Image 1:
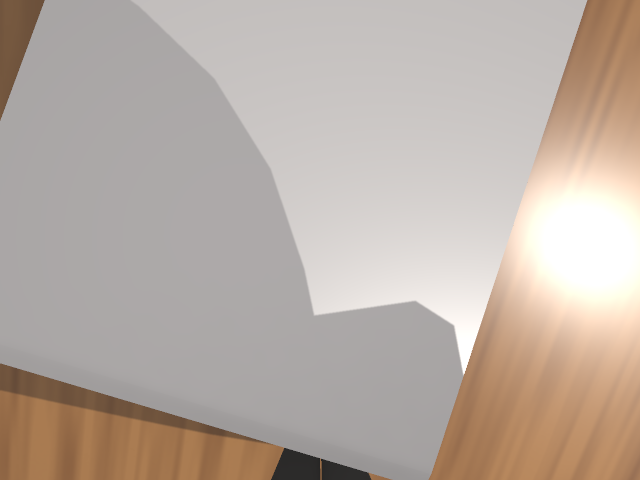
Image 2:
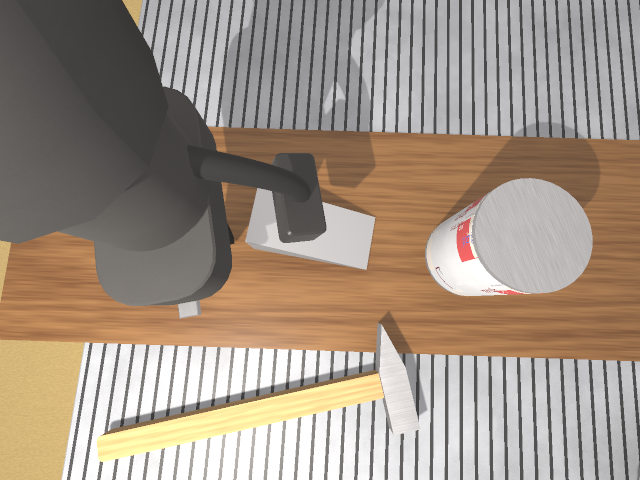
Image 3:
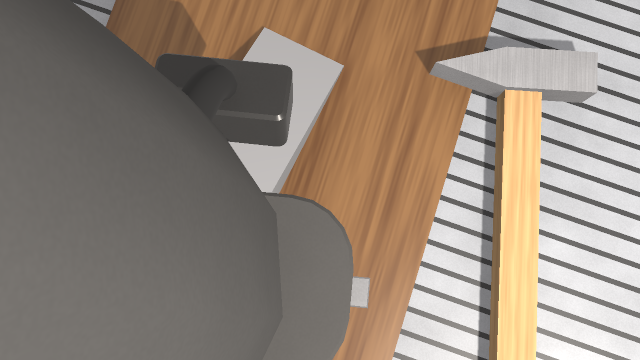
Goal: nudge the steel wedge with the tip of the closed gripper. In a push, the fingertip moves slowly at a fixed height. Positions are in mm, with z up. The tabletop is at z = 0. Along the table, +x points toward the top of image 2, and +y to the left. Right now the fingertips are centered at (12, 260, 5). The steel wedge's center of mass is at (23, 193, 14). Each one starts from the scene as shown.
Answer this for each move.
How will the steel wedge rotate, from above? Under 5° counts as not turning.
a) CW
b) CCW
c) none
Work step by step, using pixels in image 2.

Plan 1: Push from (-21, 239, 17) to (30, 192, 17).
Center of mass: (298, 227)
Path: (245, 276) to (299, 219)
Looking along the push, its line passes 3 mm left of the center of mass.
The fingertip meets that side 32° from head-on, so it slides along it, and the force ends up left of the center of mass.
That turns it clockwise.
Answer: a

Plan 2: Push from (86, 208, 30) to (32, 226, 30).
Center of mass: (298, 227)
Path: (280, 154) to (258, 213)
Looking along the push, its line passes 34 mm right of the center of mass.
Pushing on the right turns it counterclockwise.
Answer: b
